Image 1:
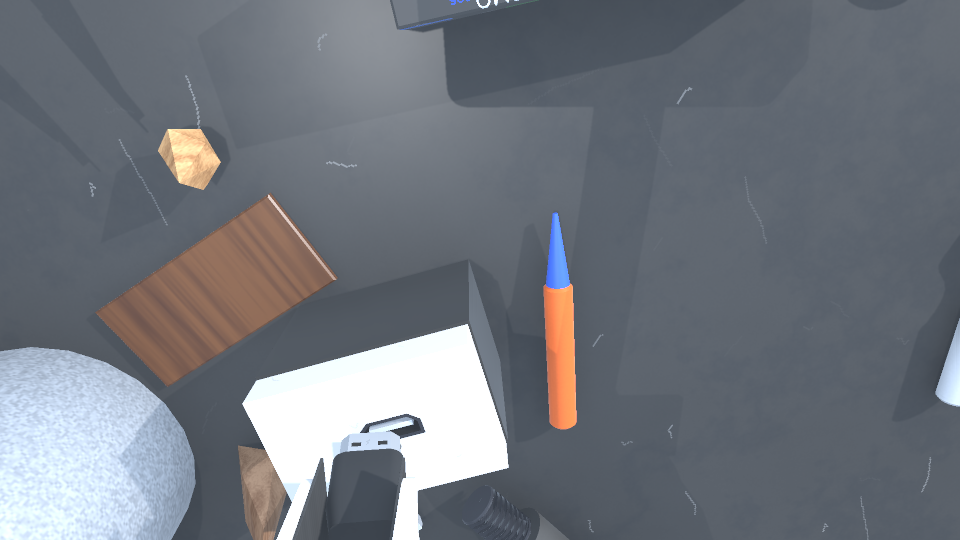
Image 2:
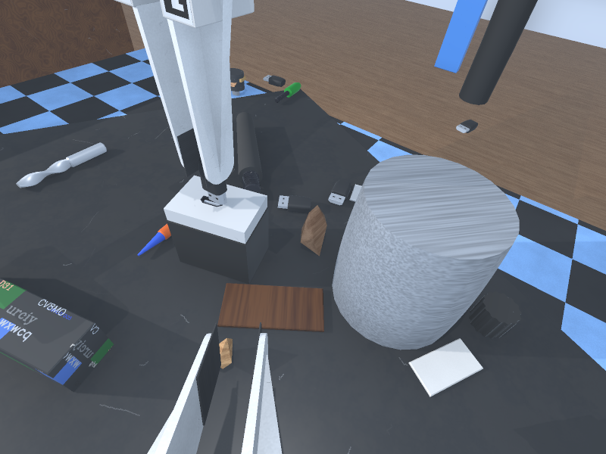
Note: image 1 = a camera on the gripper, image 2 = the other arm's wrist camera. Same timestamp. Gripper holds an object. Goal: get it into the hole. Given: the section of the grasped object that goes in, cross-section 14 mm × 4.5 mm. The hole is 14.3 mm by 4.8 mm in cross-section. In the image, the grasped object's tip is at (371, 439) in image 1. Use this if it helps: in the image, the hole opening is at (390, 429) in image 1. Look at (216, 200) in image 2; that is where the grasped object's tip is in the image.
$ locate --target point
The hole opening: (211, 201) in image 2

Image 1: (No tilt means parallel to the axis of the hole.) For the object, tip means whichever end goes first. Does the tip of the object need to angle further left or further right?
Further right
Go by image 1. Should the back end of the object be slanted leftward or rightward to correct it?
It should be slanted leftward.
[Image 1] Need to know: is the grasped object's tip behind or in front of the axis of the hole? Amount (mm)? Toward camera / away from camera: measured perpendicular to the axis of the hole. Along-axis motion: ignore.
behind, 1.7 mm
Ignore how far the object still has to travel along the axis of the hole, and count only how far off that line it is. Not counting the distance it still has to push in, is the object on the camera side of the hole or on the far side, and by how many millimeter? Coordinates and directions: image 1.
On the far side, 1.7 mm.
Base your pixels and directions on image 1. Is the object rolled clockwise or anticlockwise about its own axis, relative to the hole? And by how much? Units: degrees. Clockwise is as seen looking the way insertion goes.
clockwise, 16°
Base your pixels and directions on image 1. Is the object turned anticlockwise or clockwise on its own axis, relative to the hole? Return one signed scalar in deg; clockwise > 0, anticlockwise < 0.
16
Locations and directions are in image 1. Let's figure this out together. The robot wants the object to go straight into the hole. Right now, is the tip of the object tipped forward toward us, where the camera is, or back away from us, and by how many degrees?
Forward toward us, 2 degrees.
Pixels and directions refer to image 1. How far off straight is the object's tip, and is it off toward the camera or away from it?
2°, toward the camera
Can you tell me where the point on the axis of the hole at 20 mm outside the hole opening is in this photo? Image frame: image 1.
(380, 484)
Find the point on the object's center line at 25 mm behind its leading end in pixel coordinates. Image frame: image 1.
(365, 518)
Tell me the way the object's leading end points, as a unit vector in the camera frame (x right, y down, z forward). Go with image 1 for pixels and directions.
[-0.12, -0.42, 0.90]
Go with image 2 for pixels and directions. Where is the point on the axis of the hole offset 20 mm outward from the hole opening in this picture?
(207, 178)
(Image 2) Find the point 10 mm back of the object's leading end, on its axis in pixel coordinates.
(214, 188)
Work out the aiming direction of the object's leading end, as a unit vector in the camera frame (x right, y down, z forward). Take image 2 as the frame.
[-0.03, 0.75, 0.66]
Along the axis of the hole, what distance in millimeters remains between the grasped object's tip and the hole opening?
3.0 mm
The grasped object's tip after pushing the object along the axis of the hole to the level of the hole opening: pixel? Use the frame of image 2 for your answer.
(217, 204)
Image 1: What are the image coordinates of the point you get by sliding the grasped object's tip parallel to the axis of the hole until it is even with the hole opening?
(372, 431)
